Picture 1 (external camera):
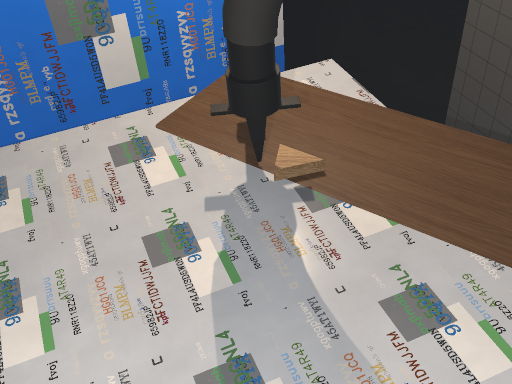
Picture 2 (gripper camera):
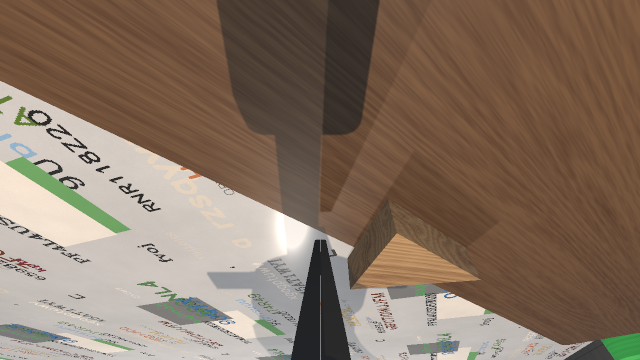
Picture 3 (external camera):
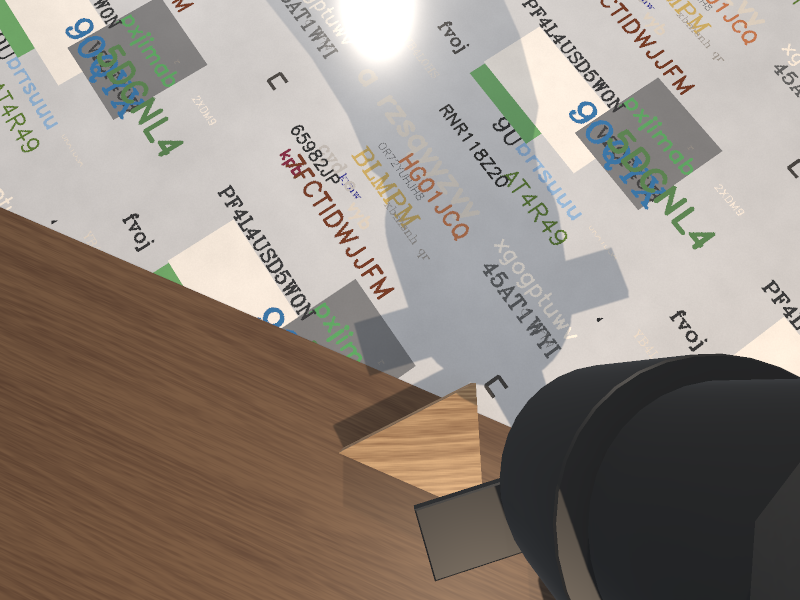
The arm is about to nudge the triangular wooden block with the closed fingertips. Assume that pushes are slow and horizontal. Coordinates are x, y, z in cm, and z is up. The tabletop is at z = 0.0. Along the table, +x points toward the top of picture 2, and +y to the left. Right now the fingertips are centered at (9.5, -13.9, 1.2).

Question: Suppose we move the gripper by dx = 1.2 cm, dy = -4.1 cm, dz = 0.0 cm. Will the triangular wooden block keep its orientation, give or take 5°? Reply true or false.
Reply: false

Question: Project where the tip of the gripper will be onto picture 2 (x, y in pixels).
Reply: (405, 230)

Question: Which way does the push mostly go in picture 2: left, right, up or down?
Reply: right

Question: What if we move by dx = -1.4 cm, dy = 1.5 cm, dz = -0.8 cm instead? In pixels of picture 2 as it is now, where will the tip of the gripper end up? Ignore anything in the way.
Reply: (293, 245)

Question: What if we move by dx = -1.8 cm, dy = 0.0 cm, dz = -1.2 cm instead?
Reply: (319, 243)

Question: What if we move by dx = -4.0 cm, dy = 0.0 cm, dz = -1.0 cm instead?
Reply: (319, 263)

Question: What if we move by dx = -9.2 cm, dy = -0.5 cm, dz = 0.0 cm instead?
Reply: (326, 308)
